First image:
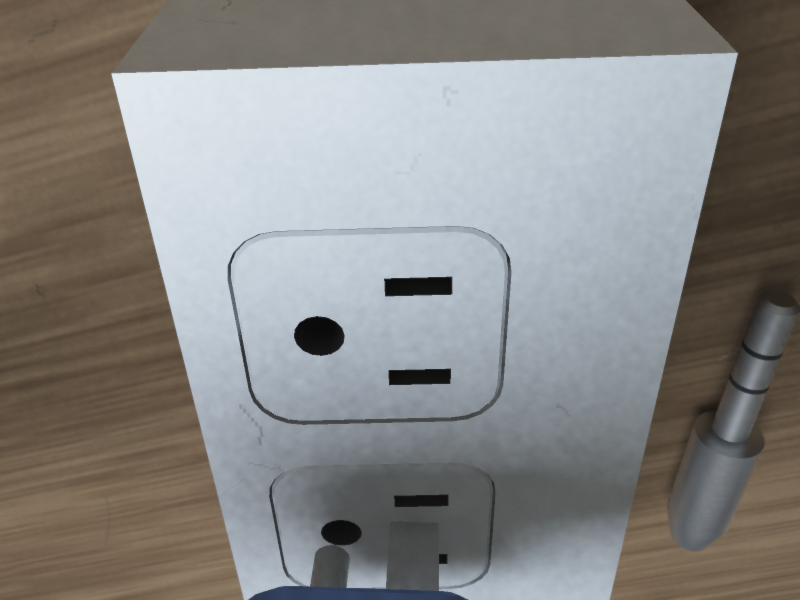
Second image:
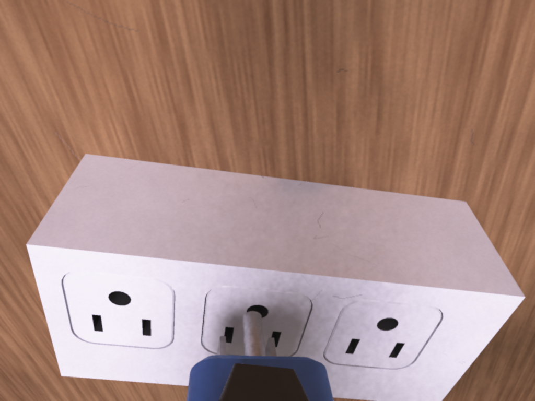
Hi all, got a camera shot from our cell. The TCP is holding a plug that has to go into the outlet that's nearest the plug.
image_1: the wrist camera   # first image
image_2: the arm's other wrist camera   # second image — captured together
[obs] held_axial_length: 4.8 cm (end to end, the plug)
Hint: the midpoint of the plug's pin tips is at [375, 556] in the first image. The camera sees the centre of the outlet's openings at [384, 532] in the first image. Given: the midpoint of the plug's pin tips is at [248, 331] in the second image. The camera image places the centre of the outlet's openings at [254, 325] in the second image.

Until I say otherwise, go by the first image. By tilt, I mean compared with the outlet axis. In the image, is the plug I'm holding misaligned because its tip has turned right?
Yes
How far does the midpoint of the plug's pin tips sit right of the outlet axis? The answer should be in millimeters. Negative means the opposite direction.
-1.1
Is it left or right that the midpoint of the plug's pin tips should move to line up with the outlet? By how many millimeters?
1.1 mm right
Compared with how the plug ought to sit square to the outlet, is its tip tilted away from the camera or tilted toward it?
Away from the camera
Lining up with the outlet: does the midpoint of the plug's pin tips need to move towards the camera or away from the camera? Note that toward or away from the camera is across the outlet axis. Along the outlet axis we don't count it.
Towards
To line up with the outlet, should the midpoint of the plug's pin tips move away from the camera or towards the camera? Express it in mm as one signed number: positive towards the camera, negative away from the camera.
1.7
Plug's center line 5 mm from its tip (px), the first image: [373, 586]
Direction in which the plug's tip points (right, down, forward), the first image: [0.05, -0.54, 0.84]
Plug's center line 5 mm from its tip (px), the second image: [249, 347]
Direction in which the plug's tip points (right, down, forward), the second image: [-0.09, -0.59, 0.80]
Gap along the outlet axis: 2.6 mm
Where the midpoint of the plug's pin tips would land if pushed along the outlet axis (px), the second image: [248, 322]
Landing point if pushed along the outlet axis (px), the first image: [376, 539]
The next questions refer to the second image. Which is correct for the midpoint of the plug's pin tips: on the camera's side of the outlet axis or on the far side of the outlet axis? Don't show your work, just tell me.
Camera's side
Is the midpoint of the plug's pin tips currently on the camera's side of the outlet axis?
Yes
